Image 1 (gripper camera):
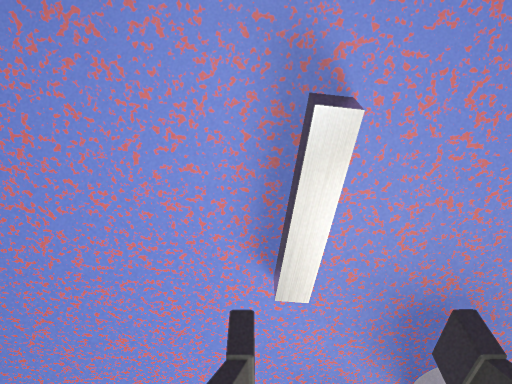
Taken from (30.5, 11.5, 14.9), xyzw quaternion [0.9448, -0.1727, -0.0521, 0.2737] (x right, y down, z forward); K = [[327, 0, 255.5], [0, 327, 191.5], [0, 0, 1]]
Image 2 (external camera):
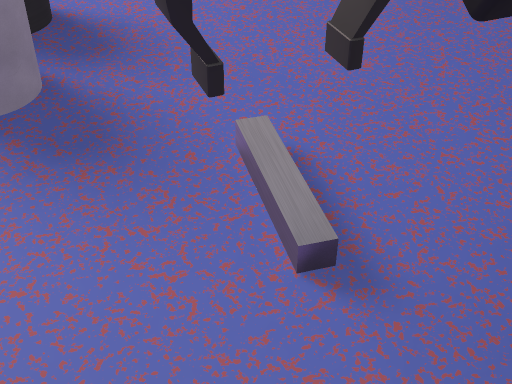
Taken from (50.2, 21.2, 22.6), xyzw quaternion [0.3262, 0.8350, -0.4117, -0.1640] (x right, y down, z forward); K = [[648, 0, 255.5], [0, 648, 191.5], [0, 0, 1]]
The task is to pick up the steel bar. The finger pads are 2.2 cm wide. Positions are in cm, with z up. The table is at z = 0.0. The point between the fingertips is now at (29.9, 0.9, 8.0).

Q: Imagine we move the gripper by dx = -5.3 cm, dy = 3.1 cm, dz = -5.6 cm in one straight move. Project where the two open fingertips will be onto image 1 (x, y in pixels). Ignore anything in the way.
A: (128, 213) and (263, 213)

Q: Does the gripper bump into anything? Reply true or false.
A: false

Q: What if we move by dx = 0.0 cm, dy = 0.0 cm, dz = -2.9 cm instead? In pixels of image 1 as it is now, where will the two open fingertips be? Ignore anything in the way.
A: (255, 270) and (407, 269)

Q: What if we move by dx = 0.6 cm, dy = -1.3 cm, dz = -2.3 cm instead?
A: (279, 297) and (432, 297)

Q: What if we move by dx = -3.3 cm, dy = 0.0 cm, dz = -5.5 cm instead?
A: (194, 249) and (320, 248)

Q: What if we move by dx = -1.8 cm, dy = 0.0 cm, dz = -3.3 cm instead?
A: (217, 274) and (362, 274)
